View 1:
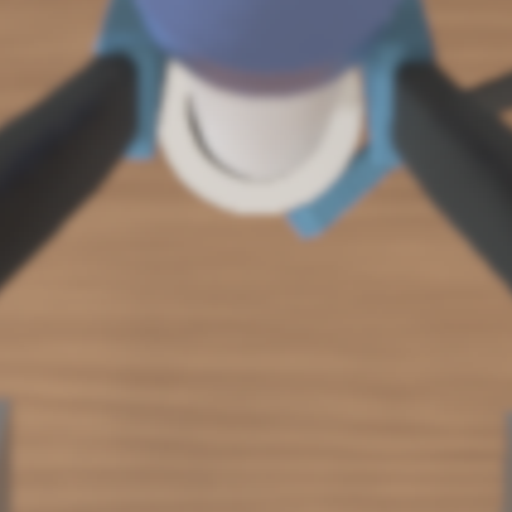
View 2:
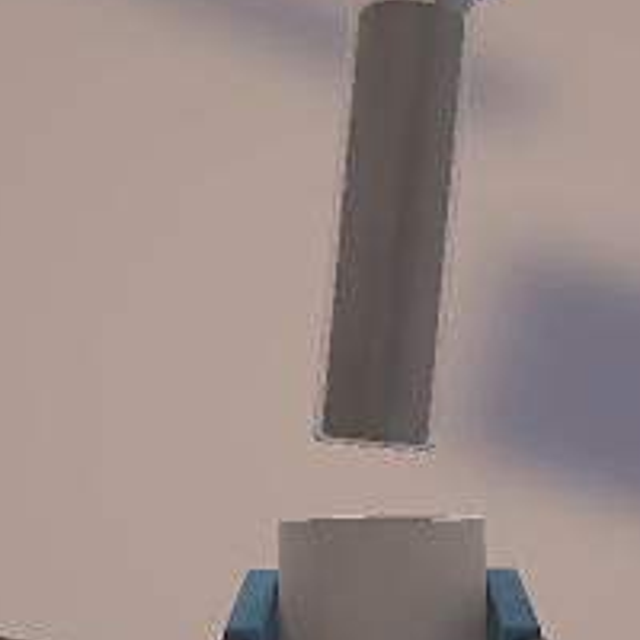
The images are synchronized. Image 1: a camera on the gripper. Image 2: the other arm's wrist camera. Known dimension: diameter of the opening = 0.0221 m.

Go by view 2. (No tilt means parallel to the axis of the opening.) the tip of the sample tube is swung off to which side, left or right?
left
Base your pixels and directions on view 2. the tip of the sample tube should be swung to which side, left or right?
right
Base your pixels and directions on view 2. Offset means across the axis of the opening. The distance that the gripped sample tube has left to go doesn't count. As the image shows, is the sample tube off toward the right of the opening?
No
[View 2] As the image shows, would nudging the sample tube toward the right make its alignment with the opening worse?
No
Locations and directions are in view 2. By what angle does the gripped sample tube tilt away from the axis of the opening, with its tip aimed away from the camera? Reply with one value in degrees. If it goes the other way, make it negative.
+4
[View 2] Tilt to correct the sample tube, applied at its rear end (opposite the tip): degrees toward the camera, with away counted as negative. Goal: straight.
-4°
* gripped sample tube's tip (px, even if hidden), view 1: (264, 111)
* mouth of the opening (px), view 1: (258, 106)
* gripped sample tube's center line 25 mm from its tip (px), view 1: (265, 88)
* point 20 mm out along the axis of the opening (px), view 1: (260, 105)
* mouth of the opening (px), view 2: (381, 518)
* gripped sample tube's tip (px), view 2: (373, 446)
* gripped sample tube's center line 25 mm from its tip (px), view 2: (388, 281)
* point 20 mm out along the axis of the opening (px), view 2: (380, 385)
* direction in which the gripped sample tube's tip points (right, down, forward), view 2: [-0.09, 1.00, -0.02]
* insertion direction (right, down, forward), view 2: [0.01, 1.00, -0.08]
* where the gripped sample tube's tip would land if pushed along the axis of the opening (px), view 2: (374, 518)
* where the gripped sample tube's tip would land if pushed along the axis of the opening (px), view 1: (263, 112)
